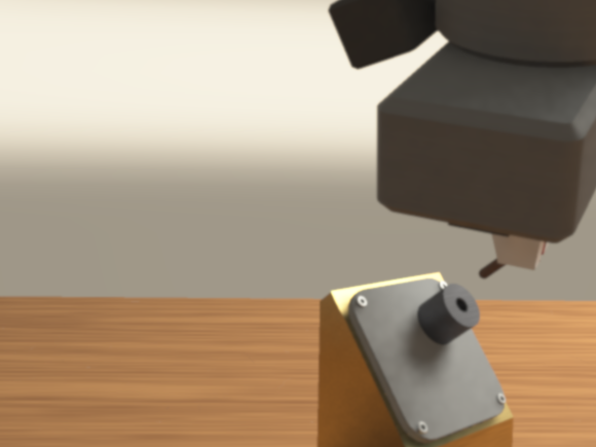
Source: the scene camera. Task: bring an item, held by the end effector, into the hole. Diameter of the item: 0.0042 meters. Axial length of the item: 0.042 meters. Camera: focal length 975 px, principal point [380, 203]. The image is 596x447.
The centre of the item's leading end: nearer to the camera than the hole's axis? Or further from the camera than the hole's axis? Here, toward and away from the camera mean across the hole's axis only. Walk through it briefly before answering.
Leading end at [480, 276], hole at [462, 304]
Gap along the axis ≈ 13.2 mm
Pushed straight in, it lands at [457, 292]
Its miss has a component of 3.1 px further from the camera
Scale that way ≈ 1.45 px/mm
Offset = 3.1 / 1.45 = 2.1 mm
Final answer: Further
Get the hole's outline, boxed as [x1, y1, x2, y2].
[456, 298, 467, 311]
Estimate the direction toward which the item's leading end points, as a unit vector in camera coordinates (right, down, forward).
[-0.66, 0.53, 0.54]
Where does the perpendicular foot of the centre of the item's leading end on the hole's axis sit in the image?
[485, 288]
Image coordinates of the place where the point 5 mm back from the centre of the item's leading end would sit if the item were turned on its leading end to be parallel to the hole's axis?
[489, 269]
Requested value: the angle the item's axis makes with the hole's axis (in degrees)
3
